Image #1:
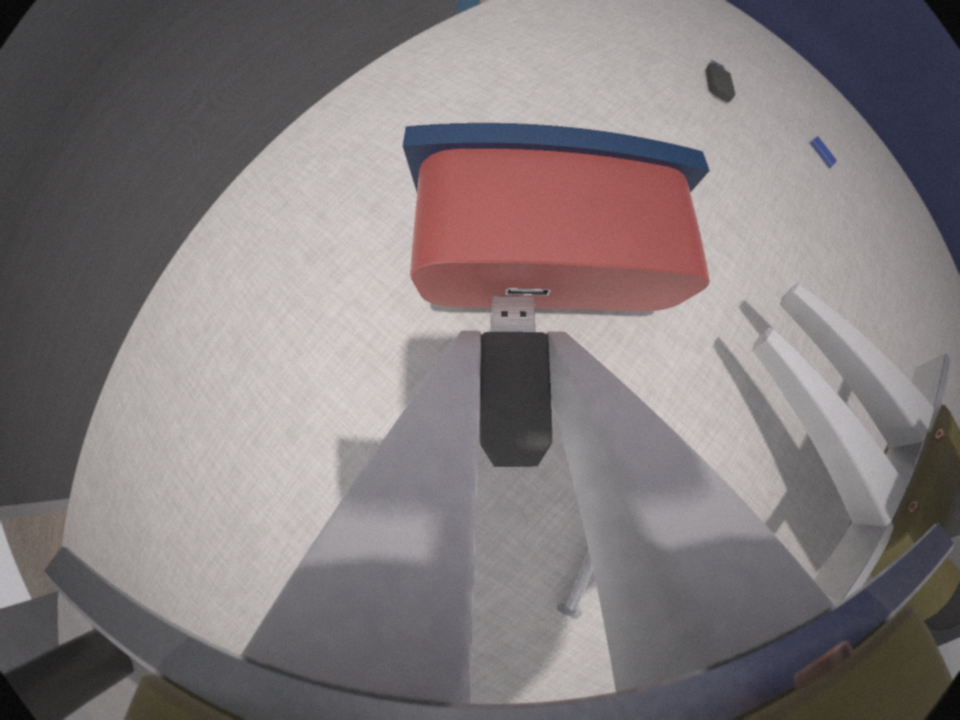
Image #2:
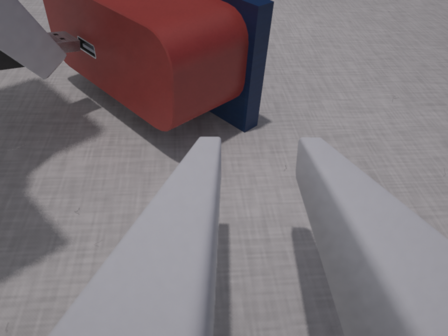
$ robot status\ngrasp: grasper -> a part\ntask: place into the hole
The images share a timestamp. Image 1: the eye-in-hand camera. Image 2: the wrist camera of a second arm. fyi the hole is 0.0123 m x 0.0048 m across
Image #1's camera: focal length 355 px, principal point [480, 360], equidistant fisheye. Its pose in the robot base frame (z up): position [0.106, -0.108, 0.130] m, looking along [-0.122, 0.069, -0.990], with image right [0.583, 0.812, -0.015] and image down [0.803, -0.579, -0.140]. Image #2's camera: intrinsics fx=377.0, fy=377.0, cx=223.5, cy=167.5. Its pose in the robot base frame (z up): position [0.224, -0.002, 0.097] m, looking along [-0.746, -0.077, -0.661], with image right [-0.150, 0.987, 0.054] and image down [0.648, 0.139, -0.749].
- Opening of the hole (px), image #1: [527, 292]
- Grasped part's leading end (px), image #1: [512, 299]
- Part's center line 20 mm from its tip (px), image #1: [514, 365]
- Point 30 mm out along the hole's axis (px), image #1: [529, 392]
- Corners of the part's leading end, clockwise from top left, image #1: [492, 295], [533, 296], [532, 303], [492, 302]
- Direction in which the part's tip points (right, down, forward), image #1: [0.01, -0.95, 0.30]
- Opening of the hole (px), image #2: [86, 47]
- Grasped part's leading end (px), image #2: [72, 40]
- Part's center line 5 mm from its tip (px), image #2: [61, 42]
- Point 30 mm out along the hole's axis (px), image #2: [12, 68]
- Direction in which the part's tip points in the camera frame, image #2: [0.68, -0.31, 0.66]
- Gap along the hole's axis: 3.1 mm
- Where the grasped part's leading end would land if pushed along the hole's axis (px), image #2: [79, 39]
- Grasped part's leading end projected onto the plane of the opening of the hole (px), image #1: [512, 289]
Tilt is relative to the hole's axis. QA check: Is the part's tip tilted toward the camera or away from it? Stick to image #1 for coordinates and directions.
The tip is tilted 9° away from the camera.
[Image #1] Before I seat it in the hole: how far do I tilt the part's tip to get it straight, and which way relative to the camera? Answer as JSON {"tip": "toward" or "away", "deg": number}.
{"tip": "toward", "deg": 9}
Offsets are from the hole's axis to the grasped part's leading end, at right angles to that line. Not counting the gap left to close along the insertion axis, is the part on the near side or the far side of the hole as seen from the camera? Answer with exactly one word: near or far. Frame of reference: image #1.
near
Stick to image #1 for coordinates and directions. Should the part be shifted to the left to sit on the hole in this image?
No
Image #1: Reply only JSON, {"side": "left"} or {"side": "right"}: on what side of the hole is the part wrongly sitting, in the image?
{"side": "left"}
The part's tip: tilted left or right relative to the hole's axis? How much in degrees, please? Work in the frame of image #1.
1° left
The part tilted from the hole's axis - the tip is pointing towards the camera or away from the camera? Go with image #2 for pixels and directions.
Away
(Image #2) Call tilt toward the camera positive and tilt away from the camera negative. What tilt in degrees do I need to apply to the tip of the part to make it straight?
+4°
